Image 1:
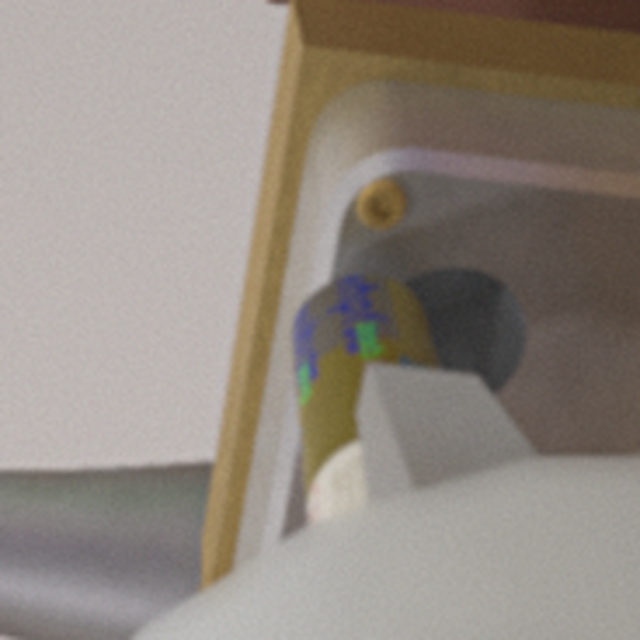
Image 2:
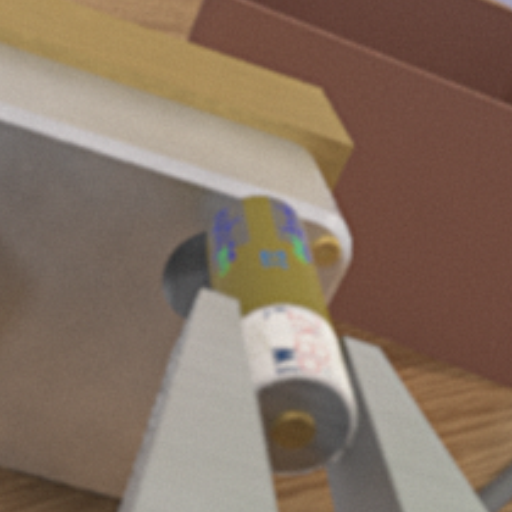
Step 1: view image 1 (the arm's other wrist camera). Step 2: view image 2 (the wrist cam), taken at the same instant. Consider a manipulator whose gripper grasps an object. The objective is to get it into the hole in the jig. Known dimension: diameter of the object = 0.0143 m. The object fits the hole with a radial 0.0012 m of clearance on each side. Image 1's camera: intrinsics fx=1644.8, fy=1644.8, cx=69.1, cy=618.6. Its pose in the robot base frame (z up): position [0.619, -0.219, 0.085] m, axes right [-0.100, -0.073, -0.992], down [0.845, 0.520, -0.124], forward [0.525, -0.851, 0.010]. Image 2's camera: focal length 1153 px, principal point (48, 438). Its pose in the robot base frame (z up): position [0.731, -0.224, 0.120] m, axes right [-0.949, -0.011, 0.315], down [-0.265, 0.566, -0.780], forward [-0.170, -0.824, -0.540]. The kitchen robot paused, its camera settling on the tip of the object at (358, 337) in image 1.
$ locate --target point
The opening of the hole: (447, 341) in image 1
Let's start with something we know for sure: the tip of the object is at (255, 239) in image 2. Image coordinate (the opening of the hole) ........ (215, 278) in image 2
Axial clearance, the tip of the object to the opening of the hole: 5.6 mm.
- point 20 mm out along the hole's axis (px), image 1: (472, 419)
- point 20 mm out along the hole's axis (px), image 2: (230, 342)
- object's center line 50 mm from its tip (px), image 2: (292, 426)
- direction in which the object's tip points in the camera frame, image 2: [0.06, -0.56, 0.82]
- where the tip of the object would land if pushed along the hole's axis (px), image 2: (250, 223)
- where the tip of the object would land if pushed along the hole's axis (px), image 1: (354, 317)
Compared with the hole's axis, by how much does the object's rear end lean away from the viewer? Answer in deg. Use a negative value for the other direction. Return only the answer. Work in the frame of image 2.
-1
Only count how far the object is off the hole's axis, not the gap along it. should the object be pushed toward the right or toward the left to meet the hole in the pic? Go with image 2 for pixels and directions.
toward the left
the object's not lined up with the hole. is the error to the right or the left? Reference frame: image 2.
to the right
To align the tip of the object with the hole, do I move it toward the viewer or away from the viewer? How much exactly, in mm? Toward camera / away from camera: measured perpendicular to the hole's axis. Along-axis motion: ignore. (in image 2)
away, 7.3 mm
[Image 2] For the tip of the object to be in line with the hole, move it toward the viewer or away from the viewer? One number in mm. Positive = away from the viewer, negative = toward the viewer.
+7.3
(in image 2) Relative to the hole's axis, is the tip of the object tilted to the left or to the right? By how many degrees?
right, 3°
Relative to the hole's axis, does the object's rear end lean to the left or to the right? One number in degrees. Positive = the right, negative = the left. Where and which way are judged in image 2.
-3
